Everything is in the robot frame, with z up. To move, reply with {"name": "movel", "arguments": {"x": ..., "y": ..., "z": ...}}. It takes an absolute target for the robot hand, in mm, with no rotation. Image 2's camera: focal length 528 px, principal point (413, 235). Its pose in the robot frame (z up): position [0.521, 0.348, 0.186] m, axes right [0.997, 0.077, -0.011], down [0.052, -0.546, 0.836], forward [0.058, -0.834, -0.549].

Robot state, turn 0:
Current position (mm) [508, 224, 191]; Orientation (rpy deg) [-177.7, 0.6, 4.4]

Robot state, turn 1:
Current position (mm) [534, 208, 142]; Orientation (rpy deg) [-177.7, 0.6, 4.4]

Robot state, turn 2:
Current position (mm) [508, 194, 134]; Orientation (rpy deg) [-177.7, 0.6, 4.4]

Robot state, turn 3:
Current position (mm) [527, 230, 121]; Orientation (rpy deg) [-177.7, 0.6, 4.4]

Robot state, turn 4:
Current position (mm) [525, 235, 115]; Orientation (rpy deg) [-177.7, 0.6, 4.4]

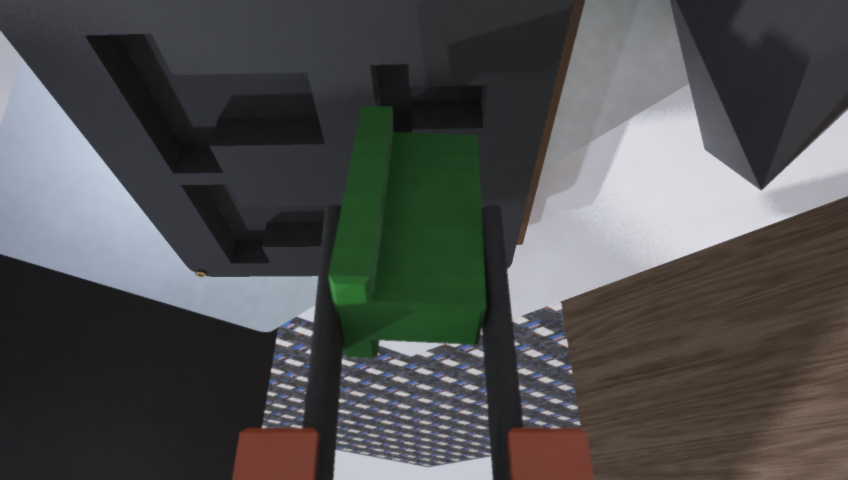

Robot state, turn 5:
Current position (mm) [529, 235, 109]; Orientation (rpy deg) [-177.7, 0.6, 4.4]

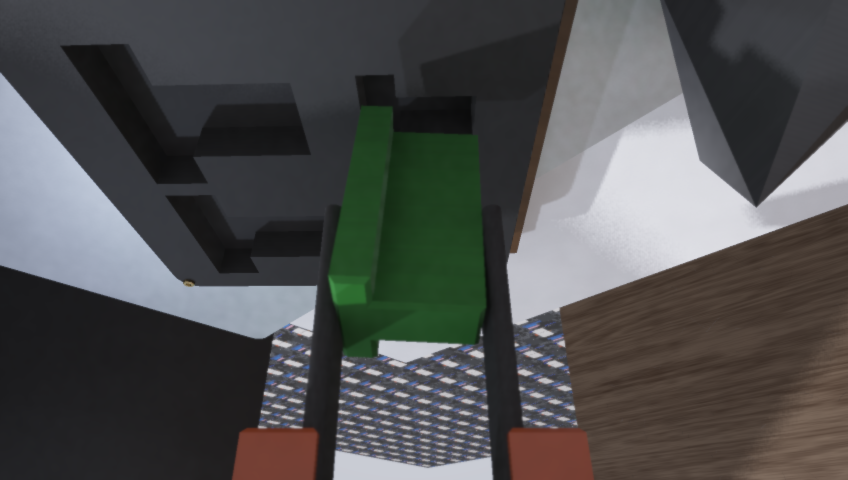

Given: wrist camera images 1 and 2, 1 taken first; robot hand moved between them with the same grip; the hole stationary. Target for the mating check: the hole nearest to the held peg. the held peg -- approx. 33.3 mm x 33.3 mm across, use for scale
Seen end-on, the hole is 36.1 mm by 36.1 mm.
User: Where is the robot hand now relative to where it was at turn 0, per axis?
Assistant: [21, 11, -82]

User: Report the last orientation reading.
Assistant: [-177.7, 0.6, 4.4]

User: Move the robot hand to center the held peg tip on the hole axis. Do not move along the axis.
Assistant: {"name": "movel", "arguments": {"x": 528, "y": 234, "z": 109}}

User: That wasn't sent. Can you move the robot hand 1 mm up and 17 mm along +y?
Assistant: {"name": "movel", "arguments": {"x": 529, "y": 252, "z": 110}}
